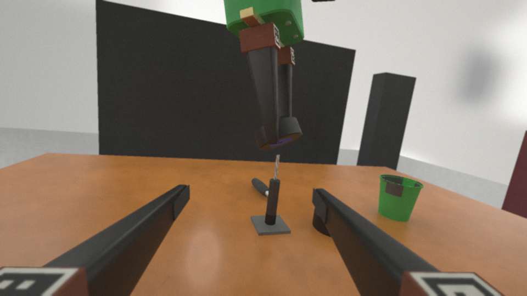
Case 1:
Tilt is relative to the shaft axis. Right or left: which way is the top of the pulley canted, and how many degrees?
Left, 27 degrees
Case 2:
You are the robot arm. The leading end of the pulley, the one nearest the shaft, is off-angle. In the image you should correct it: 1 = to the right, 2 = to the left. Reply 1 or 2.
2
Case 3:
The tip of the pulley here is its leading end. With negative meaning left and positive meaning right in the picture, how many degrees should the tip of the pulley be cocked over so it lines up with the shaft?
-27°
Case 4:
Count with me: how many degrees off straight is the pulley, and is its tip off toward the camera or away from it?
20 degrees, toward the camera.
